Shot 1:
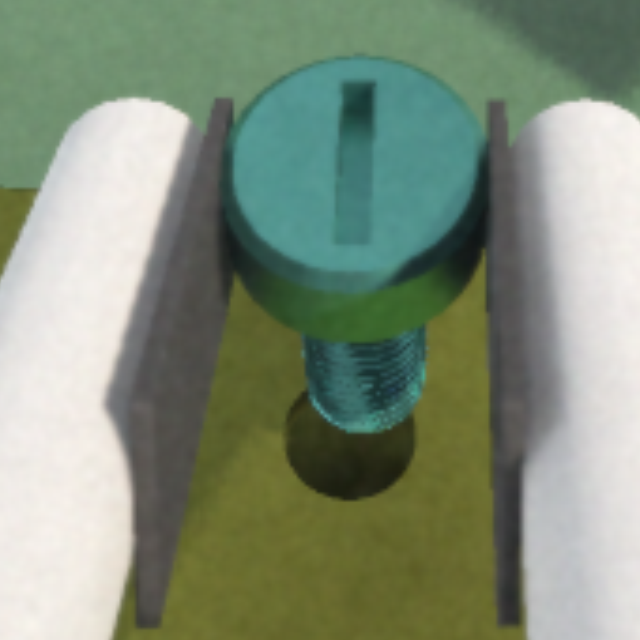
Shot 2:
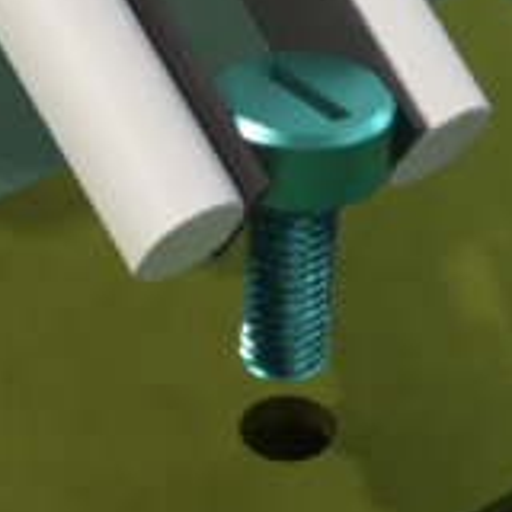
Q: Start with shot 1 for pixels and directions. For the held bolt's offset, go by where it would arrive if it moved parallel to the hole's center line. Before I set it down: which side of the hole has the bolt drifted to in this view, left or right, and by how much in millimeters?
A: Right, 0.6 millimeters
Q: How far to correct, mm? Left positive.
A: 0.6 mm
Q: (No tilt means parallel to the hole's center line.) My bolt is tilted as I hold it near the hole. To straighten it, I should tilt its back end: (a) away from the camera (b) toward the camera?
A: a
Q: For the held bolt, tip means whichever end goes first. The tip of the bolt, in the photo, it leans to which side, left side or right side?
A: right
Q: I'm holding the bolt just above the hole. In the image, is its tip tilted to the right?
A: Yes
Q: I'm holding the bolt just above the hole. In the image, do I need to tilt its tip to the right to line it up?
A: No
